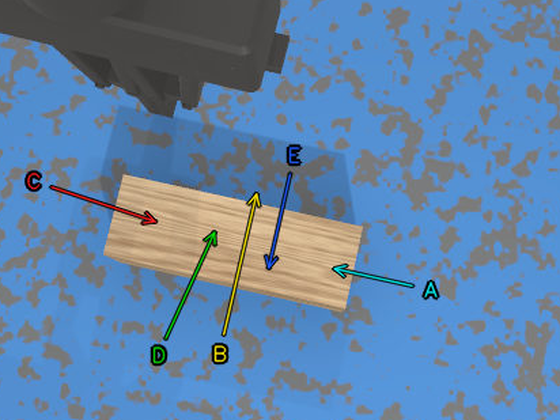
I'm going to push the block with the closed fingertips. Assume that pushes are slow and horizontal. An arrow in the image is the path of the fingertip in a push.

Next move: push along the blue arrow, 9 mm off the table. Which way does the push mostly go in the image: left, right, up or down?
down

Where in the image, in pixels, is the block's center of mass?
(236, 245)

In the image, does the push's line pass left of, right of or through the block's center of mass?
Right of it

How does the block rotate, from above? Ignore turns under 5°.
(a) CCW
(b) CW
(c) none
b
